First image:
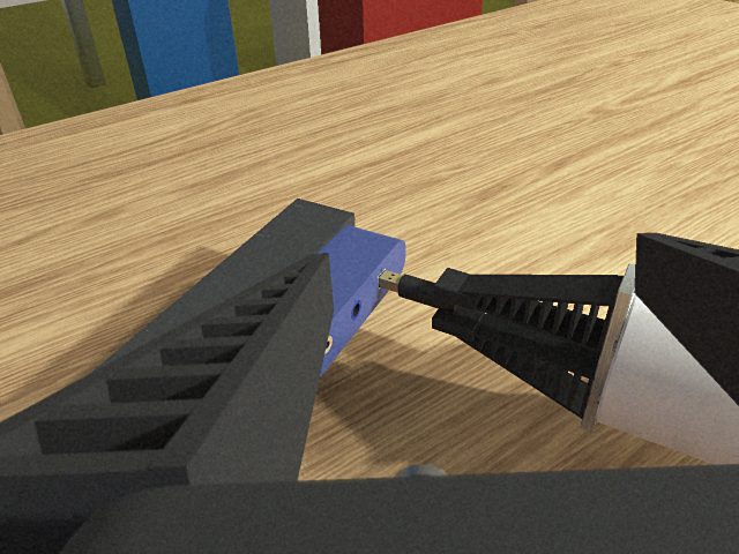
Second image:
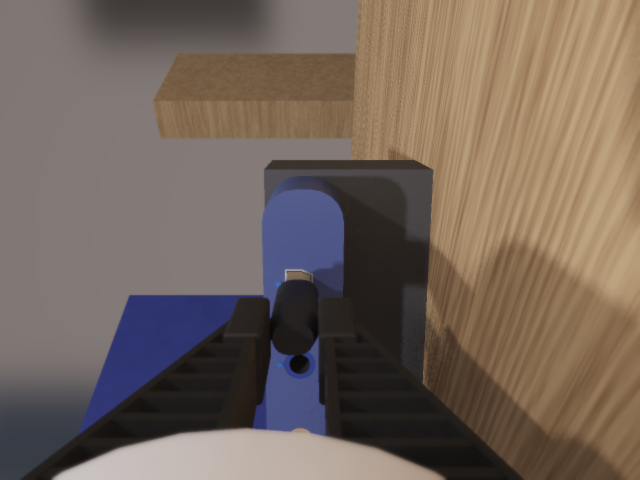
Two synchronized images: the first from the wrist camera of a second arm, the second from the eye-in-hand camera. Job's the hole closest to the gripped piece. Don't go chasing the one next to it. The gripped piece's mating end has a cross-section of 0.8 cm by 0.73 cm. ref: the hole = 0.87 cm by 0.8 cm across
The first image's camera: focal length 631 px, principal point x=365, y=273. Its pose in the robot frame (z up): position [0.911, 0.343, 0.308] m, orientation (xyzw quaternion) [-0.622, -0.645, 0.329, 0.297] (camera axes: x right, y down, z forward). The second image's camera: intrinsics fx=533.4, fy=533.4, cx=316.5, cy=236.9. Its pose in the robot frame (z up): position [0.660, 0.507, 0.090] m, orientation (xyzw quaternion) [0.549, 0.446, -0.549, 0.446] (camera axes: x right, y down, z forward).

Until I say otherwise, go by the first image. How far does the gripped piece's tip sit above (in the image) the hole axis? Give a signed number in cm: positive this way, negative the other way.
0.01
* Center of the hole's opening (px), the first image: x=381, y=279
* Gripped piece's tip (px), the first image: x=382, y=279
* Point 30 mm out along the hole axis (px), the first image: x=432, y=294
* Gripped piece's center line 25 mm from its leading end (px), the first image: x=423, y=291
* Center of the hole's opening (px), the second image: x=299, y=283
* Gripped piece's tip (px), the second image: x=298, y=283
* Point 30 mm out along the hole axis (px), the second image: x=295, y=318
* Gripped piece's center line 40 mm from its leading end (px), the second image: x=293, y=333
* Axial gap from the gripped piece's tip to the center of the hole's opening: 0.02 cm
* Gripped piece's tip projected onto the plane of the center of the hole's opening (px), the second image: x=298, y=283
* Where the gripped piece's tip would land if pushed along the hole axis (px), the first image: x=381, y=279
